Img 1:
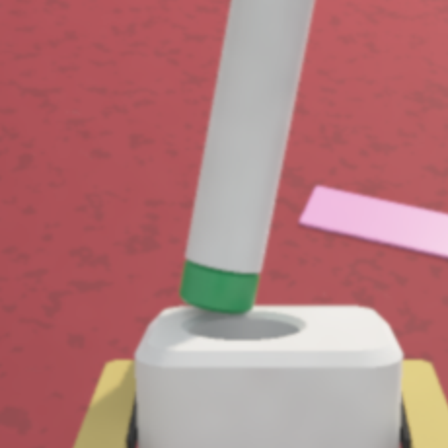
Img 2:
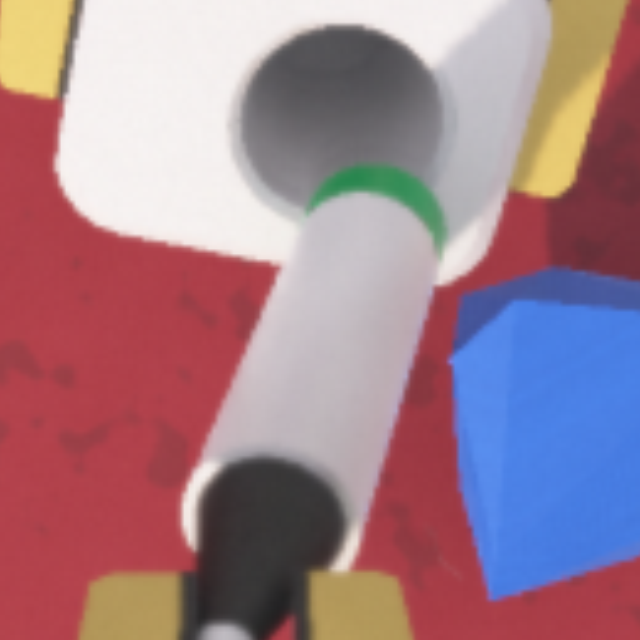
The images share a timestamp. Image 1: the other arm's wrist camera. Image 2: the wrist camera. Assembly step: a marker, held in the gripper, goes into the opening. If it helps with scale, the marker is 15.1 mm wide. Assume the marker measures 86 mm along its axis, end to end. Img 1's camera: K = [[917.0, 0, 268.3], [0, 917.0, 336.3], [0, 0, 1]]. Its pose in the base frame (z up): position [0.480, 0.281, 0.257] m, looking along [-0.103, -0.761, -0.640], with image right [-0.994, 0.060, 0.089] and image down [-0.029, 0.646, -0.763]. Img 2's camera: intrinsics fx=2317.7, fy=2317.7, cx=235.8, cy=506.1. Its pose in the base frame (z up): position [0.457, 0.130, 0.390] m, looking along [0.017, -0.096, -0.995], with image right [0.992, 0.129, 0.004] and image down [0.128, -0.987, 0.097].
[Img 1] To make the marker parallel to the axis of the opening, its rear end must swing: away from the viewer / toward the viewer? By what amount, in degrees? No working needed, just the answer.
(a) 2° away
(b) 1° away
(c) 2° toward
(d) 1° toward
c
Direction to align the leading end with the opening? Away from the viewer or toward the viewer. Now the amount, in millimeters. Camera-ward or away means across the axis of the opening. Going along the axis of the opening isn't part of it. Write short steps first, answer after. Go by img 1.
Img 1: leading end at (215,305), opening at (244,324)
Img 2: leading end at (377,227), opening at (342,126)
Let g be the gap along the axis, d the offset away from img 1's camera, and s the offset to the right in img 1
s ≈ -5.6 mm
In img 1 it looks 3.8 mm out along the axis: 0.97 g + 0.25 d = 3.8
In img 2 it looks 10.8 mm out along the axis: 0.37 g + 0.89 d - 0.27 s = 10.8
Solving: g = 1.4 mm, d = 9.9 mm
So: Toward, 9.9 mm
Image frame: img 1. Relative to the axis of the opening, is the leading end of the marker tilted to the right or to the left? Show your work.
Leading end at (215,305)
50 mm back along its center line: (264,48)
If it were straight, that would be at (211,42)
The difference has a component of 52.9 px to the right
At about 5.37 px/mm, that's 52.9 / 5.37 = 9.9 mm
Its rear end leans asin(9.9 / 50) = 11° that way, so its leading end points to the left
So: Left
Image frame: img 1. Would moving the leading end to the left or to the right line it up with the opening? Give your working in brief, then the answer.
Leading end at (215,305), opening at (244,324)
Gap along the axis ≈ 1.5 mm
Pushed straight in, it lands at (215,312)
Its miss has a component of 28.7 px to the left
Scale that way ≈ 5.15 px/mm
Offset = 28.7 / 5.15 = 5.6 mm
So: Right
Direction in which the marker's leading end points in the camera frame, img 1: [-0.20, 0.96, 0.21]
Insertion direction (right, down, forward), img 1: [0.00, 0.97, 0.26]
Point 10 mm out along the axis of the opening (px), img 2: (346,164)
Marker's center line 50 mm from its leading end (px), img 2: (293,459)
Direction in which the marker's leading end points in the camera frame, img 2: [0.20, -0.51, 0.84]
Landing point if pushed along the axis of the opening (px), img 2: (376,221)
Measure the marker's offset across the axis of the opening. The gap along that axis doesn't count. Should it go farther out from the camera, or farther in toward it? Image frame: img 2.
Farther in toward the camera, 11.1 mm.
